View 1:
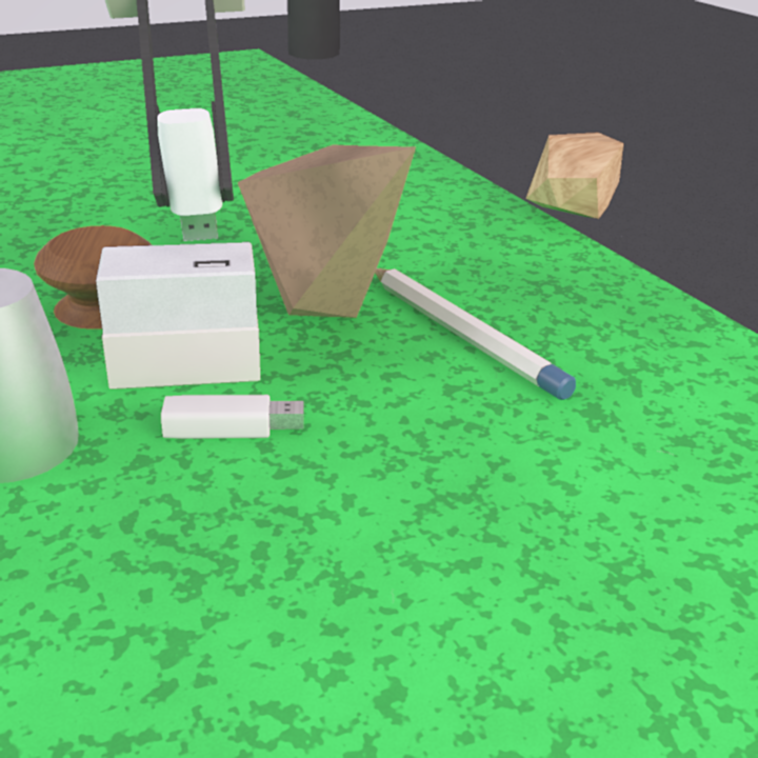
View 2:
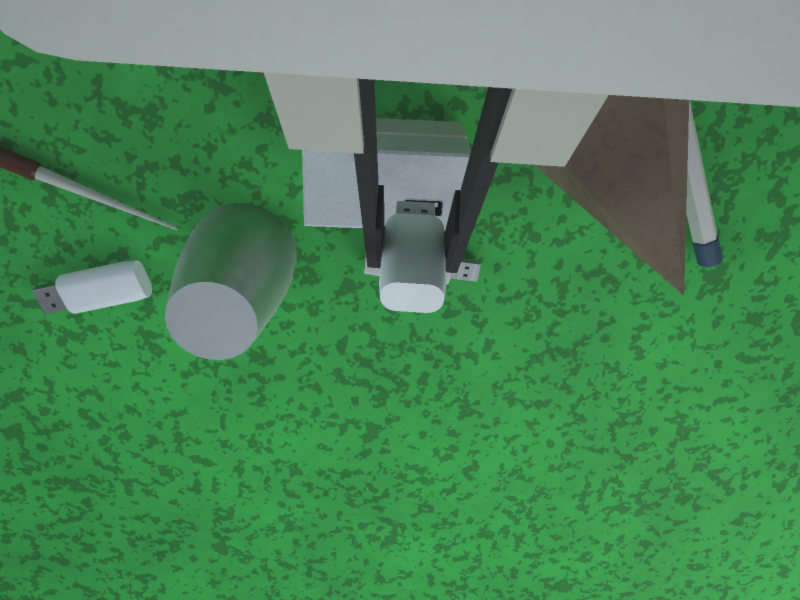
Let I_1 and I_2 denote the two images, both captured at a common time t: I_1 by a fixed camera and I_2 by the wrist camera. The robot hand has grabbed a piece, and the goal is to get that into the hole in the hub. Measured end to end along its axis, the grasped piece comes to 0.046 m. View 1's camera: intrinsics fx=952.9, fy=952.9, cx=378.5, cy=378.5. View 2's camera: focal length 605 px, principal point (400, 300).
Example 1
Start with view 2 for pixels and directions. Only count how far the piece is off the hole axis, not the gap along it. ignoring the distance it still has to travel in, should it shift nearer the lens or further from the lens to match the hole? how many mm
further from the lens, 4 mm
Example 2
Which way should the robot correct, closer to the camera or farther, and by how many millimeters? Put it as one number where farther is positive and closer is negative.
+4 mm
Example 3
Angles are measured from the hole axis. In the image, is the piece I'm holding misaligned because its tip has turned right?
Yes
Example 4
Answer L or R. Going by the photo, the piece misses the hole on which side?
L
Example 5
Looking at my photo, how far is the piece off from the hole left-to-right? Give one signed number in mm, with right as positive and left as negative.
-2 mm
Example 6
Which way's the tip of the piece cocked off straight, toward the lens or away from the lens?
Toward
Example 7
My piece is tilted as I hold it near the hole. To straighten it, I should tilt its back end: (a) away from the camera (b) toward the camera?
b
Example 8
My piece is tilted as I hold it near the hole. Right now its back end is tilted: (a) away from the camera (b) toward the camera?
a
